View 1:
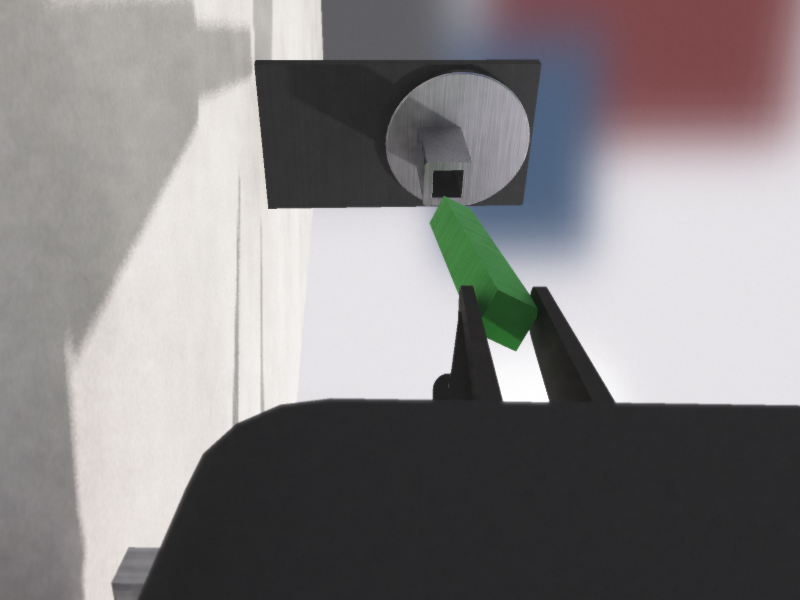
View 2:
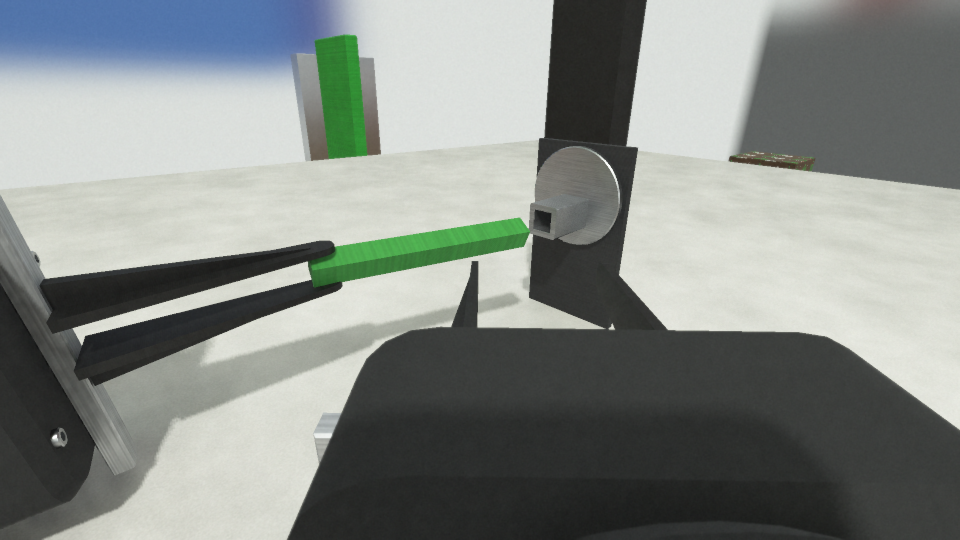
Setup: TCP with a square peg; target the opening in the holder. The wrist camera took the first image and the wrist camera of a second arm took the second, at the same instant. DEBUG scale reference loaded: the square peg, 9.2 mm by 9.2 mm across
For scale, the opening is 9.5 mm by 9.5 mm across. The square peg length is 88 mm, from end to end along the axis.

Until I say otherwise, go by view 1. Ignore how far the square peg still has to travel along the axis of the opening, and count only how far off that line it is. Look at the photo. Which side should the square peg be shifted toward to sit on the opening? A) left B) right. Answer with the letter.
B
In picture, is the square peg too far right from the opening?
No
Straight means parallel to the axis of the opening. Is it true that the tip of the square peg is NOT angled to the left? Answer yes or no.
no
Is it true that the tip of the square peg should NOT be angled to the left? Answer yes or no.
yes
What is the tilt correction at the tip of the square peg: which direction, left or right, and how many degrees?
Right, 3.9°
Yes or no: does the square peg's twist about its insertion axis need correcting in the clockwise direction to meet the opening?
No
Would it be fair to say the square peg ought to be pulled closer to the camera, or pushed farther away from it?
pulled
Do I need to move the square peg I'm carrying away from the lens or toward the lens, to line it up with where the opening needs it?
I need to move it toward the lens.
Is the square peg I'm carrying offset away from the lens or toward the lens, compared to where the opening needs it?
It's offset away from the lens.
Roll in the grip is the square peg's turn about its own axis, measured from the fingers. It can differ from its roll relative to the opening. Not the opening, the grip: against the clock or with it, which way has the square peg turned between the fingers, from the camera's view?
with
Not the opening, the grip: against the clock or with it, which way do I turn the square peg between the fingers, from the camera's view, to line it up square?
against
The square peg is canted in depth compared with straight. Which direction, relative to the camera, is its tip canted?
Away from the camera
